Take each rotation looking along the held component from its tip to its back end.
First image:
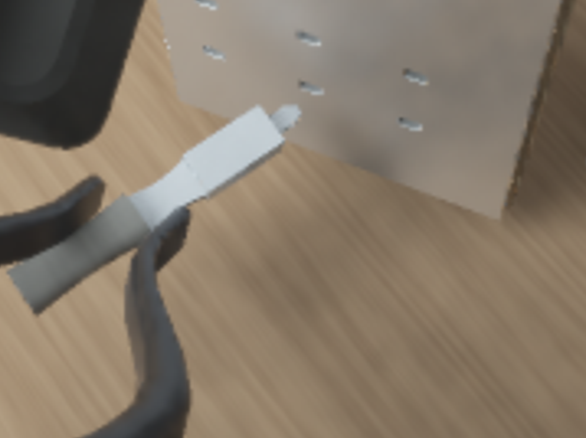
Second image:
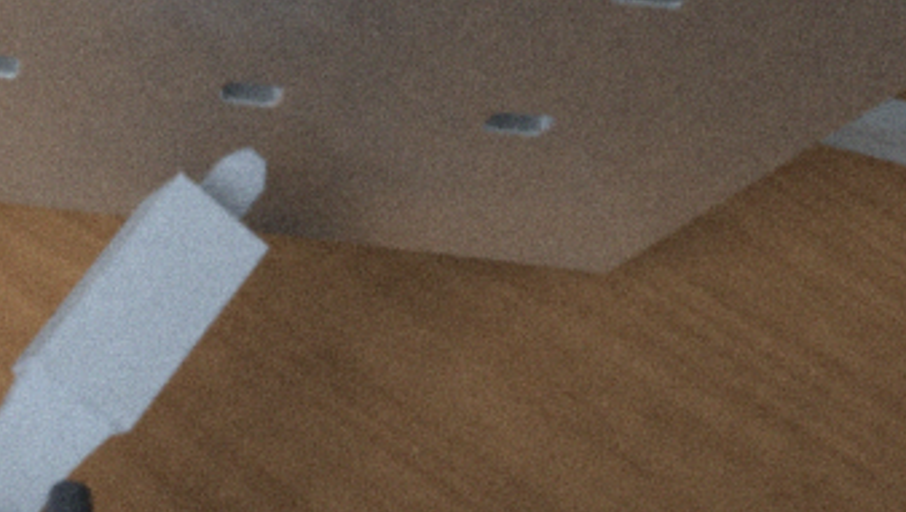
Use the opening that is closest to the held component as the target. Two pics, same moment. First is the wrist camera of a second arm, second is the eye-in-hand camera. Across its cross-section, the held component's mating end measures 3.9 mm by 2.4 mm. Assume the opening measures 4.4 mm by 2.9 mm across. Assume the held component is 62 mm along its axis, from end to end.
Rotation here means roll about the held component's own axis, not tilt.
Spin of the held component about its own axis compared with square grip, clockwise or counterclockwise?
Counterclockwise
